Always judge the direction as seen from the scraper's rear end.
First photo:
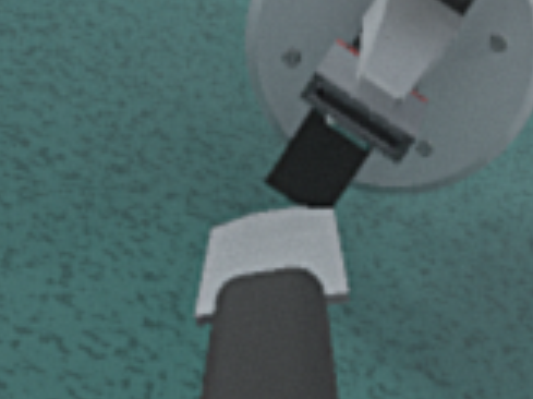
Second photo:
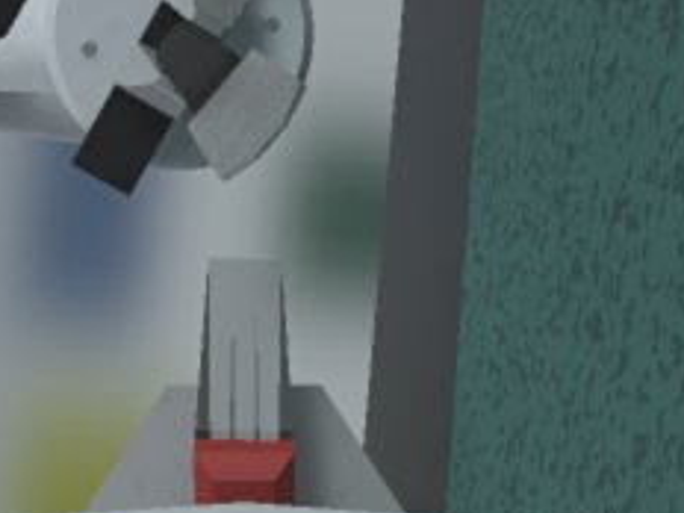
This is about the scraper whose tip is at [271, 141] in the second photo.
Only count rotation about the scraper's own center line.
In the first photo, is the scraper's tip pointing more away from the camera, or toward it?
Away

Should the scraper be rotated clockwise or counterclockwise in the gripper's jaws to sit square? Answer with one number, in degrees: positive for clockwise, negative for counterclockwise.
10.5
